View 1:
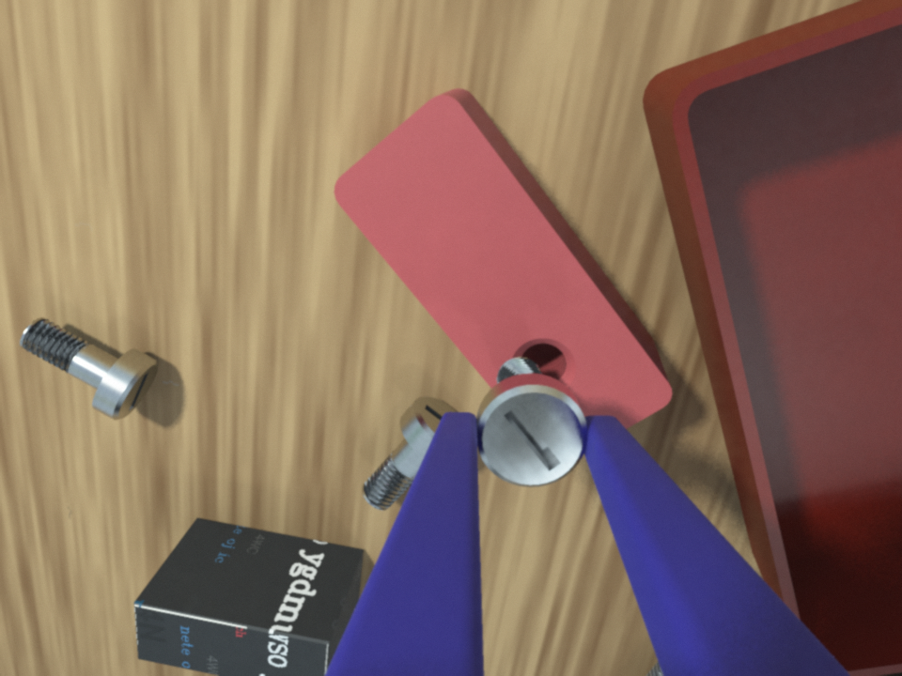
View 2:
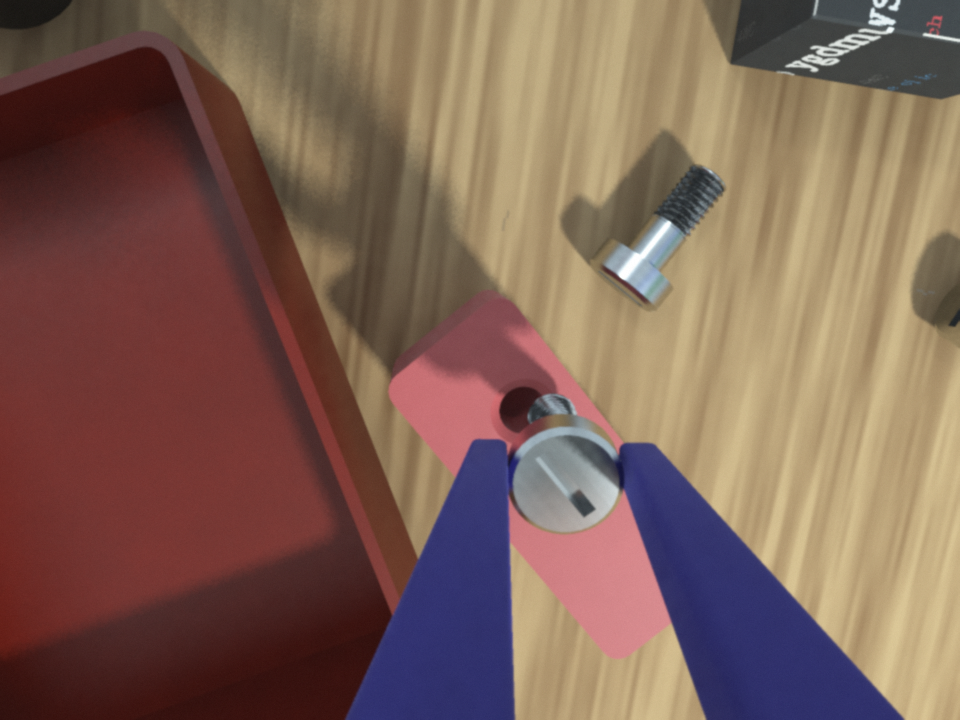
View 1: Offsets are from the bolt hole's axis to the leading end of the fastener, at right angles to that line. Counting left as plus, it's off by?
5.0 mm

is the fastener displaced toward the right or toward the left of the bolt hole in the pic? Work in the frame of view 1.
toward the left

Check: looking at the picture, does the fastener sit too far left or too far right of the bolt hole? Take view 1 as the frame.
Too far left

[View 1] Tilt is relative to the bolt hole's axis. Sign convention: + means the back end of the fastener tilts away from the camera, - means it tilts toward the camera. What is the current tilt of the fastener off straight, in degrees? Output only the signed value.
-7

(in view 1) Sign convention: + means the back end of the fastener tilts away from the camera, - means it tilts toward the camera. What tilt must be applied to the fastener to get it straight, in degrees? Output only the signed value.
+7

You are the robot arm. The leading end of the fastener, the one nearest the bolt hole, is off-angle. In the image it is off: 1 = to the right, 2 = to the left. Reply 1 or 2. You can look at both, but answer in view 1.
2
